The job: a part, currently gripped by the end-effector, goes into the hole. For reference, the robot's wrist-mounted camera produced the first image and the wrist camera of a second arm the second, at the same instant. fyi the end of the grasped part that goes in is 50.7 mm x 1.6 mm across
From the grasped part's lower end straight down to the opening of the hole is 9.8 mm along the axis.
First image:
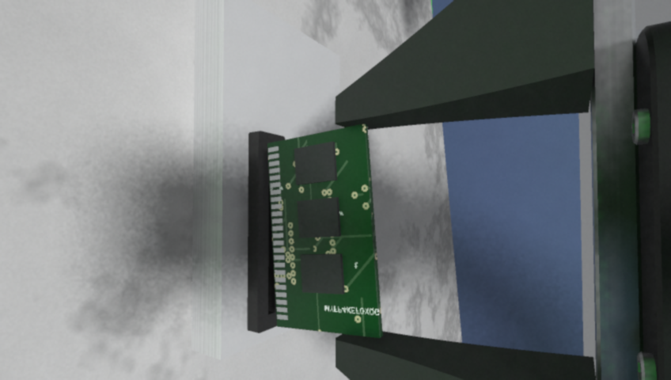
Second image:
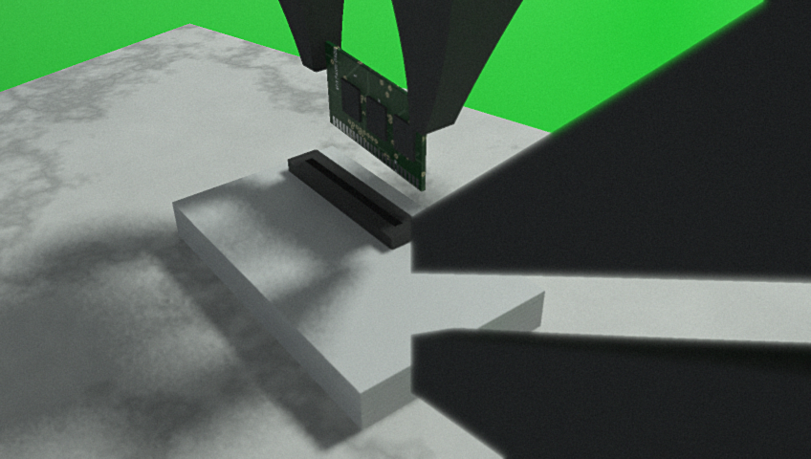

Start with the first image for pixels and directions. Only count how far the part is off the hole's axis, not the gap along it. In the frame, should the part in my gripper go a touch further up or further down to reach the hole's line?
up
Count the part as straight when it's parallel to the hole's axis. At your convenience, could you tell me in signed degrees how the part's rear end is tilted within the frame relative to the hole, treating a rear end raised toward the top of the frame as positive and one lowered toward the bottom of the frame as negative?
+5°
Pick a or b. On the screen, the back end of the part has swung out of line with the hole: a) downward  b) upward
b
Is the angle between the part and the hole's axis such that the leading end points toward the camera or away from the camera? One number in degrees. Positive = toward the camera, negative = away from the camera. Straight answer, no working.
3
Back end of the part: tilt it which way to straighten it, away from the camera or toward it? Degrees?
Toward the camera, 3°
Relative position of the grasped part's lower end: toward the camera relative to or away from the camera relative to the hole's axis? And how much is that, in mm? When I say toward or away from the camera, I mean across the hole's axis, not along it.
toward, 10.1 mm
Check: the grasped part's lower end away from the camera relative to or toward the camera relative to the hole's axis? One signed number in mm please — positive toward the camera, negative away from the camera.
10.1
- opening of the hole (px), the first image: [272, 230]
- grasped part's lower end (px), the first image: [273, 233]
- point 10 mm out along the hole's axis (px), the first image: [296, 231]
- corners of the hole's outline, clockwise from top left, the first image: [269, 147], [275, 148], [275, 312], [268, 314]
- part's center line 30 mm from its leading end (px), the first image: [371, 228]
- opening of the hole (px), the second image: [350, 189]
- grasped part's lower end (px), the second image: [374, 154]
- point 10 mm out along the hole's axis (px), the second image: [349, 163]
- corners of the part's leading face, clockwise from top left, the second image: [331, 123], [334, 122], [424, 189], [420, 191]
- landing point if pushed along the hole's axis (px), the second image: [375, 180]
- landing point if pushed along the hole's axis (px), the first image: [248, 232]
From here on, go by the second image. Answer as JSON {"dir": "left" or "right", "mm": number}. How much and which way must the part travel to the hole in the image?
{"dir": "left", "mm": 8.4}
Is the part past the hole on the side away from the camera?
Yes
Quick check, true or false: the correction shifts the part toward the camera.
True
